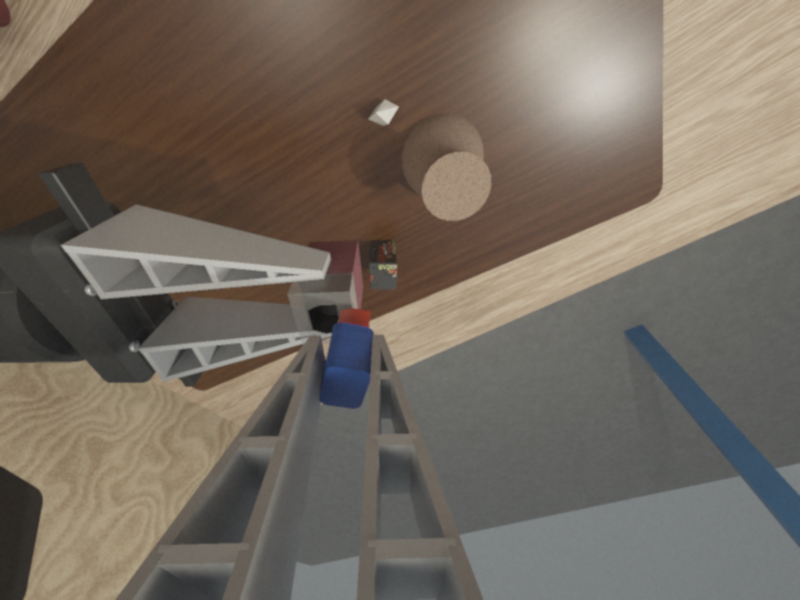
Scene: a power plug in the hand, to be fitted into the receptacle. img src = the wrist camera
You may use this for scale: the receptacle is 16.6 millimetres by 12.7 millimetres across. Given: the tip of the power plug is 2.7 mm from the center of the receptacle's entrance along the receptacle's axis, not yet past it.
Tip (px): (352, 321)
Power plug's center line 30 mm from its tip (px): (345, 377)
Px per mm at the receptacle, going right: 2.3
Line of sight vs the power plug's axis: 41 deg
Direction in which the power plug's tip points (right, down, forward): [-0.02, -0.60, 0.80]
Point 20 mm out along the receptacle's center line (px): (316, 353)
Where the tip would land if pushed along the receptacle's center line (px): (353, 317)

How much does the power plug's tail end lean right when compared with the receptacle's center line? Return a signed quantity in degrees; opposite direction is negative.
0

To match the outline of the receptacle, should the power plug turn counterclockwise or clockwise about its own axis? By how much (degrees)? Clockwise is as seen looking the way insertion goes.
Counterclockwise, 17 deg

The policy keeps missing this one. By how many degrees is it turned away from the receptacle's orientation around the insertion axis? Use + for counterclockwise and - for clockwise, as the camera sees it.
-17°

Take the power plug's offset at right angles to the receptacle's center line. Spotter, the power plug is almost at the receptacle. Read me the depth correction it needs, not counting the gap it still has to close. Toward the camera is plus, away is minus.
-3.9 mm

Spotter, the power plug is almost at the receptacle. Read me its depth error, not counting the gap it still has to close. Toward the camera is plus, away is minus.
+3.9 mm

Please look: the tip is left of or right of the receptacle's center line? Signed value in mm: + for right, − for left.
+12.0

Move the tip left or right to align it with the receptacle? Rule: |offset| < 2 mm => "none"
Left

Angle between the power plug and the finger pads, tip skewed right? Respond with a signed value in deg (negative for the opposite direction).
0
